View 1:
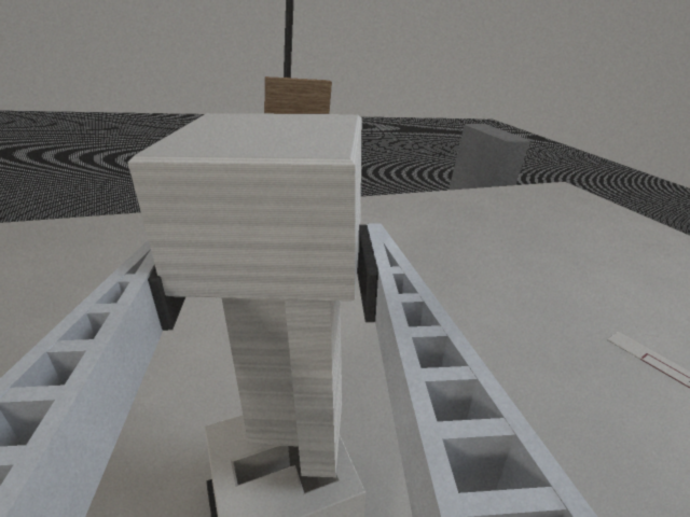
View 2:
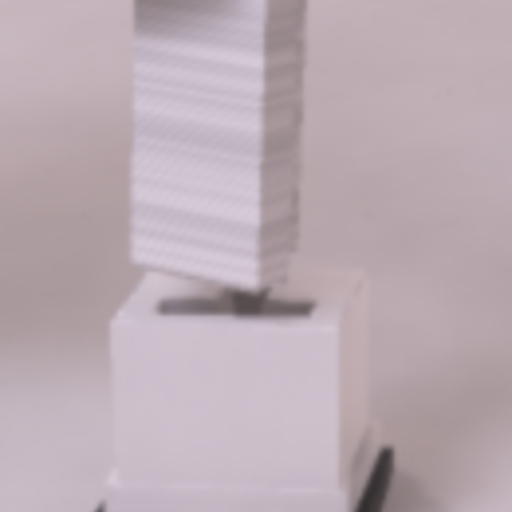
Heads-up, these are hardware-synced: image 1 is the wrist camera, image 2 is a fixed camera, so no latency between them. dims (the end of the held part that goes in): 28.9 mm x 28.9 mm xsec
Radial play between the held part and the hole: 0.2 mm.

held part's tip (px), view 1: (295, 437)
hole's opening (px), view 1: (279, 456)
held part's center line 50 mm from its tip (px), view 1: (283, 314)
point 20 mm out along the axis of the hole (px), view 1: (275, 417)
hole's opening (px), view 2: (242, 294)
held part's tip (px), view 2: (237, 267)
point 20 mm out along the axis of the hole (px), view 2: (240, 191)
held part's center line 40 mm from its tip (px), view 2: (242, 54)
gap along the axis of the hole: 6.8 mm
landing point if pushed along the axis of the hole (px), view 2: (238, 302)
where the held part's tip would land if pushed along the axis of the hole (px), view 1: (296, 450)
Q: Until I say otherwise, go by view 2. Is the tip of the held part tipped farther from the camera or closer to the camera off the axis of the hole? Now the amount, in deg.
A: 0°
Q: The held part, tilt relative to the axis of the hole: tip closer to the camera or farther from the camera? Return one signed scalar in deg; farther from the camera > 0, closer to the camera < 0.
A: 0
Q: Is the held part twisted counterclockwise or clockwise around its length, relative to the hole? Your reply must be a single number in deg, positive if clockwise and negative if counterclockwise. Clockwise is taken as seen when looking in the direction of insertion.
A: 25
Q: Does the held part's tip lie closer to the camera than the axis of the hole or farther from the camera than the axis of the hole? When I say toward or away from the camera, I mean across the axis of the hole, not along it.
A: closer
